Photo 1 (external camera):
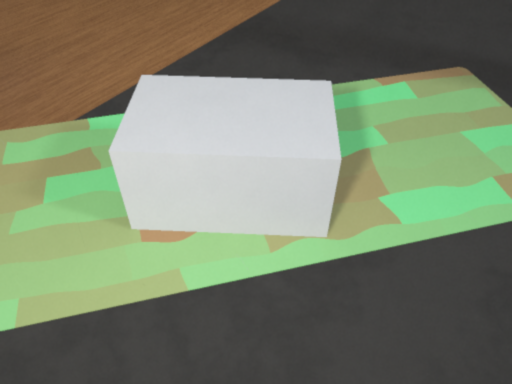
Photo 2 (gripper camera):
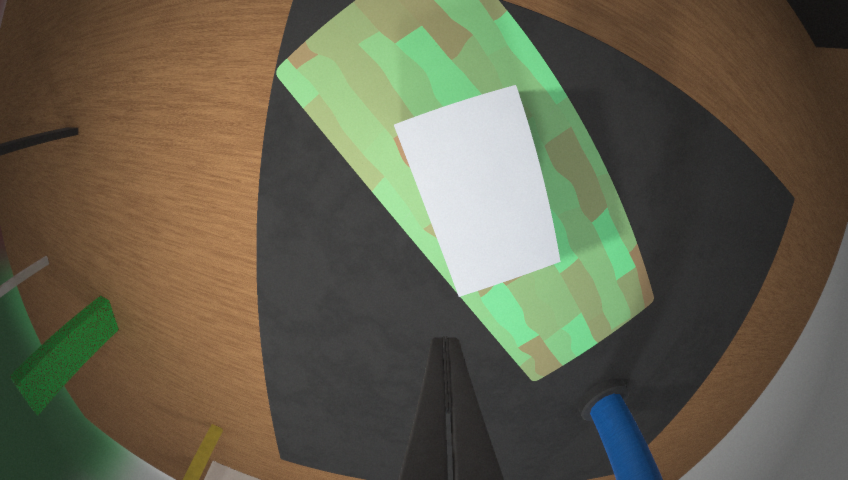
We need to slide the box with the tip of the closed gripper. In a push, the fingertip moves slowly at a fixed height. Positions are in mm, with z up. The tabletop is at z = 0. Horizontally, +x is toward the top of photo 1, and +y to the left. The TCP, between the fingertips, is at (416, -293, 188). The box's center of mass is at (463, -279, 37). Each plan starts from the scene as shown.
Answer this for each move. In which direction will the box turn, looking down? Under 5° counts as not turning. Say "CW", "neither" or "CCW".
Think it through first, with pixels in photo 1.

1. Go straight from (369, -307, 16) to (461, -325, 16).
Center of mass: (232, 154)
Path: (272, 279) to (293, 177)
Looking along the push, its line passes 46 mm right of the center of mass.
Pushing on the right turns it counterclockwise.
Answer: CCW

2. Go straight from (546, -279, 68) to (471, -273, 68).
Center of mass: (232, 154)
Path: (235, 58) to (222, 112)
Looking along the push, its line passes 7 mm right of the center of mass.
Pushing on the right turns it counterclockwise.
Answer: CCW

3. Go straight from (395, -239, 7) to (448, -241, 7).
Center of mass: (232, 154)
Path: (170, 252) to (183, 196)
Looking along the push, its line passes 37 mm left of the center of mass.
Pushing on the left turns it clockwise.
Answer: CW

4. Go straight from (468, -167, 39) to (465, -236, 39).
Center of mass: (232, 154)
Path: (81, 147) to (173, 150)
The line of the push goes through the center of mass.
That leaves almost no lever to turn it.
Answer: neither
